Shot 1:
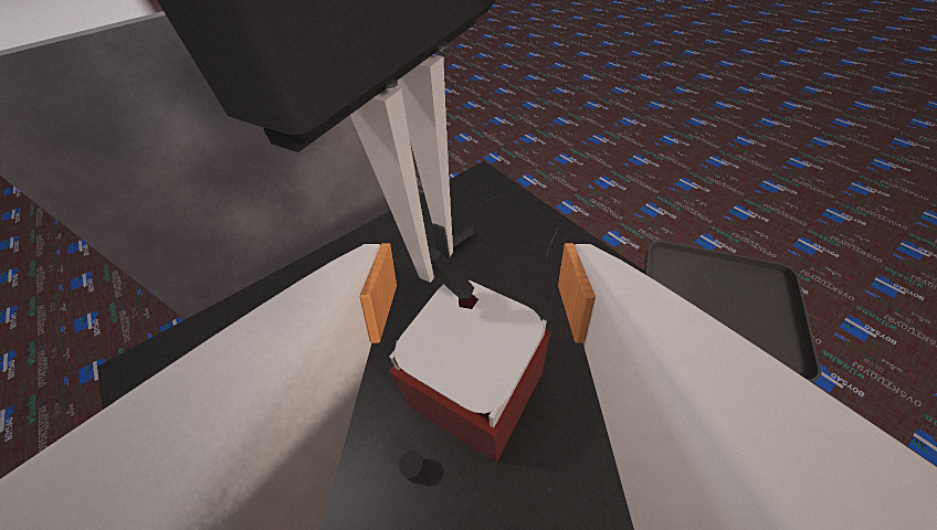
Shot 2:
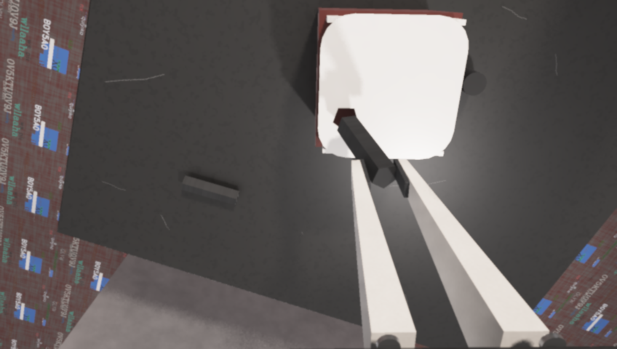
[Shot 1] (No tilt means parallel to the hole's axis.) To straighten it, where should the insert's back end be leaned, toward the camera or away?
It should be leaned away from the camera.

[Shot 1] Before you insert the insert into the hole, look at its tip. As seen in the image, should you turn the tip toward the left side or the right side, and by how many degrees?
The left side, 21 degrees
